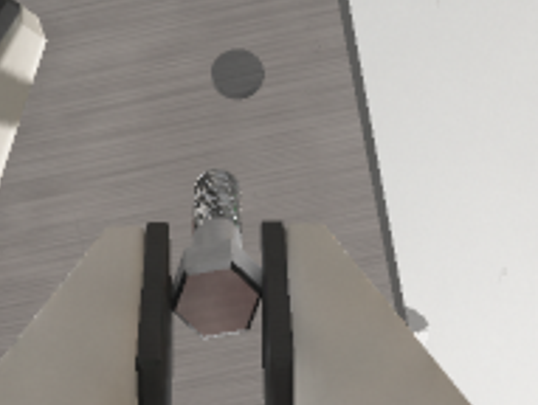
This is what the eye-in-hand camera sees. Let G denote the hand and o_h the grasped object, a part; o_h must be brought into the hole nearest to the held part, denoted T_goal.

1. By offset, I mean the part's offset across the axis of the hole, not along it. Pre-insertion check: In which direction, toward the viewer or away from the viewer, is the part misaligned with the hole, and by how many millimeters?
Away from the viewer, 1 mm
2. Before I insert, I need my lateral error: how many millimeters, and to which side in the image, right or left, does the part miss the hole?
3 mm, left
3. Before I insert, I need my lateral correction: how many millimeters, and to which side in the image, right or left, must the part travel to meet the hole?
3 mm, right
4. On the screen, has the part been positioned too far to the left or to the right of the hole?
It has been positioned too far to the left.
